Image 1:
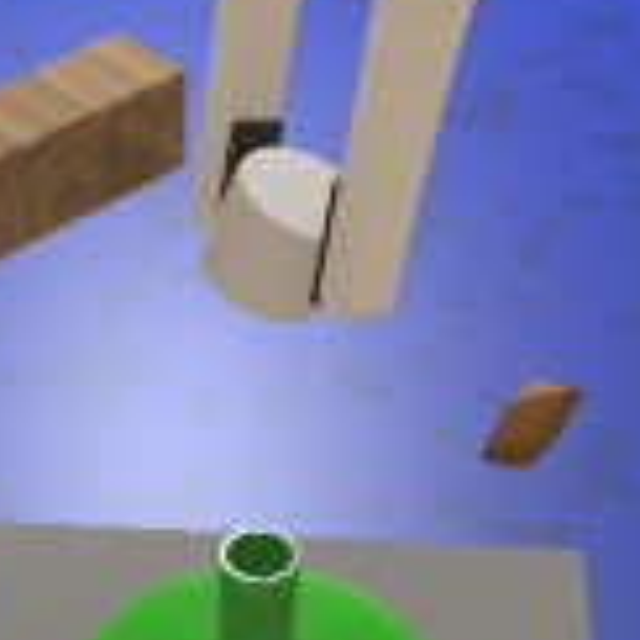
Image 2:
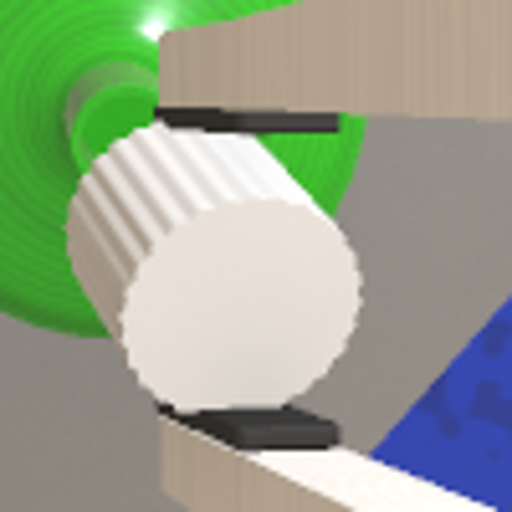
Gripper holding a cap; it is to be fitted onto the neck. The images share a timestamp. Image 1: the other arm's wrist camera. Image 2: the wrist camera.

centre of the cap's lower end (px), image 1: [262, 275]
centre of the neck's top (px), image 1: [259, 554]
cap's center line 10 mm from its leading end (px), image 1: [291, 218]
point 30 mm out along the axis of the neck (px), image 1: [264, 389]
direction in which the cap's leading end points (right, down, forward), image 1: [-0.37, 0.72, 0.59]
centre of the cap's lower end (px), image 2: [176, 221]
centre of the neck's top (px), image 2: [128, 143]
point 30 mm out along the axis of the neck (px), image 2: [149, 203]
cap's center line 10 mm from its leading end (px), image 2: [220, 281]
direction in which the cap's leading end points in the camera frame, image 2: [-0.14, -0.36, 0.92]
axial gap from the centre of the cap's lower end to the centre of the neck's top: 47 mm
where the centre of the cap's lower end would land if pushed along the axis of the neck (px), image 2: [137, 122]
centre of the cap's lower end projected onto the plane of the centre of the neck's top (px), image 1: [255, 543]

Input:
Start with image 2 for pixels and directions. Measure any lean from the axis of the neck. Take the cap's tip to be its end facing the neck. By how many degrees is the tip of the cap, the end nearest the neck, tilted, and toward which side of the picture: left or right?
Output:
14° to the left

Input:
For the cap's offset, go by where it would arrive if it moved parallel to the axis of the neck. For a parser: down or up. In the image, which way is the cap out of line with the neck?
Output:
up

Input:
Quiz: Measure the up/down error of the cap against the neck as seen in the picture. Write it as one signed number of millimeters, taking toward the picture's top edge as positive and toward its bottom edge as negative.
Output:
+2 mm

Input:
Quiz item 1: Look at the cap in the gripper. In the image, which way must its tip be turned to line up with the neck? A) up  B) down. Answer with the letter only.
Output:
B
